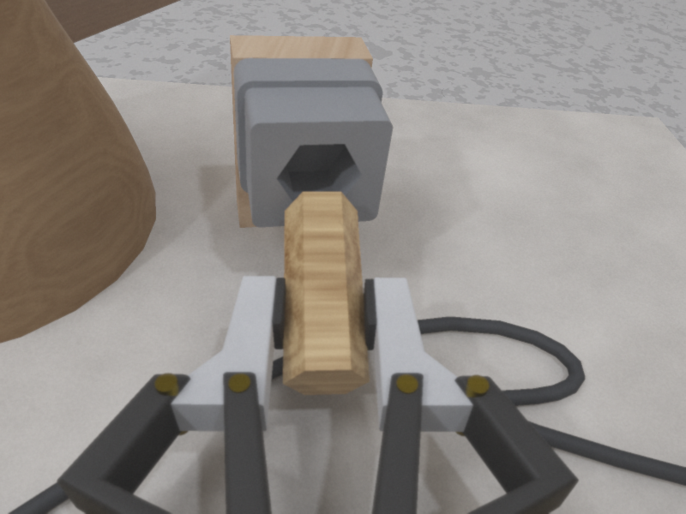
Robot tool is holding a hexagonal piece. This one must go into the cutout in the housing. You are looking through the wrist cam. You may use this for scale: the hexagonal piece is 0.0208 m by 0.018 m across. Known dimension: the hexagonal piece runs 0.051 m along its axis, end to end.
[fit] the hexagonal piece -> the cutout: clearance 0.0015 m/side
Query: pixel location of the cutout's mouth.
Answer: [319, 176]

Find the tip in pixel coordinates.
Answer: [321, 211]

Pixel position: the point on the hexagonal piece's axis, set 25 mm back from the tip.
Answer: [323, 288]

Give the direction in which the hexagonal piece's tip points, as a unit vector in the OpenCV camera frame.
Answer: [-0.05, -0.86, 0.51]

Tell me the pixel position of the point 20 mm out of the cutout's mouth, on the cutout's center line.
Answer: [333, 223]

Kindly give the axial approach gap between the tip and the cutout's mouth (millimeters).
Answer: 3.2

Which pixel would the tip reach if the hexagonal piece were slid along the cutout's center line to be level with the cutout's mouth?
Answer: [319, 204]

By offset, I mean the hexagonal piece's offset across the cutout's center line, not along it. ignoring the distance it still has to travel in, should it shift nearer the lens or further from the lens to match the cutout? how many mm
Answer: nearer the lens, 9.4 mm

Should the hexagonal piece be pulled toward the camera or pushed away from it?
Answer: pulled

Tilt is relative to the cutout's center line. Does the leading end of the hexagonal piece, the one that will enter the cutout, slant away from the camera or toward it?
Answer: toward

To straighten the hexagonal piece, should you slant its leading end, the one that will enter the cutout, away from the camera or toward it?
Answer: away

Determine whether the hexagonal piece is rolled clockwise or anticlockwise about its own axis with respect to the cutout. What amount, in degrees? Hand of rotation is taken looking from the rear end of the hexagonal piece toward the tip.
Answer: 4° anticlockwise

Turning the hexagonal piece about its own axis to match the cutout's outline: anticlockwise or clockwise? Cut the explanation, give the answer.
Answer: clockwise
